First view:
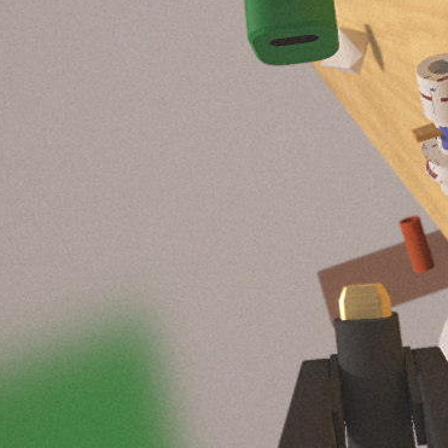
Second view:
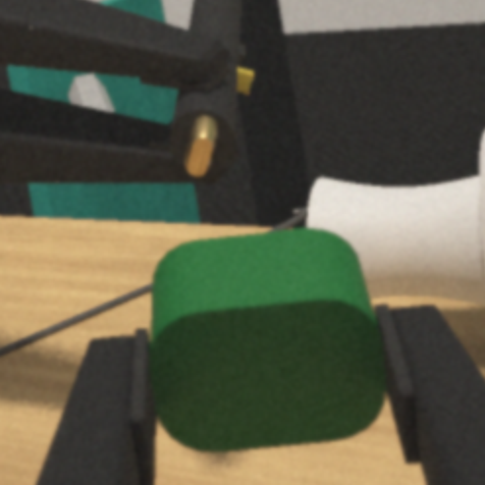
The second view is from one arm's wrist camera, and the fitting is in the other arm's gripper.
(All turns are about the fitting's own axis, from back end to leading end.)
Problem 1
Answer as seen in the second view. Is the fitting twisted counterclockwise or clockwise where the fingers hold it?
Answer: Clockwise
